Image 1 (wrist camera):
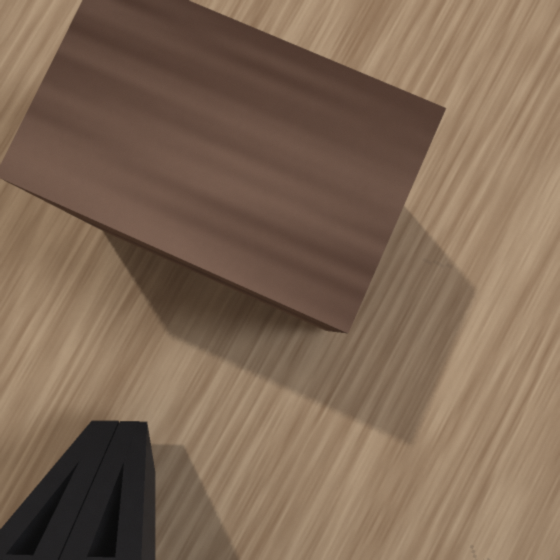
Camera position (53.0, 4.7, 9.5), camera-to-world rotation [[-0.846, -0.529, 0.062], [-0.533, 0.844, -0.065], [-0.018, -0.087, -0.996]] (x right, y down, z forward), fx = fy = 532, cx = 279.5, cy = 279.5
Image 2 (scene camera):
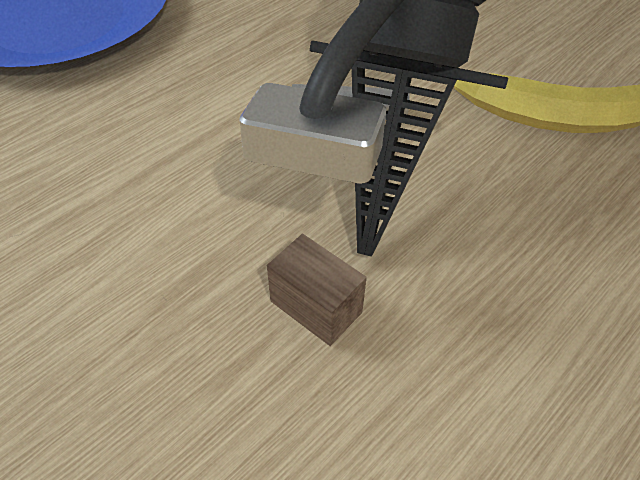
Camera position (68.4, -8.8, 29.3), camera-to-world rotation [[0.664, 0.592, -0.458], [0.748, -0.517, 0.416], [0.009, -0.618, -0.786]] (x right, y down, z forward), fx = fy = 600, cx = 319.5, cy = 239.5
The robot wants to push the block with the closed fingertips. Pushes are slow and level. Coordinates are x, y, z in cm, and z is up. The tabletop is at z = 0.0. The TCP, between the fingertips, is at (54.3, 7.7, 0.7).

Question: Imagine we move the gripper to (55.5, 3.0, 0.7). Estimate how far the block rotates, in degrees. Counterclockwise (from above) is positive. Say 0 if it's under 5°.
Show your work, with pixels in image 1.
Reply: The push goes from (124, 447) to (219, 165).
In image 1, it goes mostly up.
The center of mass is at (235, 183). Projected to the push's height, it's at (242, 200).
The push's line passes left of the center of mass.
Pushing up, left of the center of mass, turns it clockwise.
Answer: -25
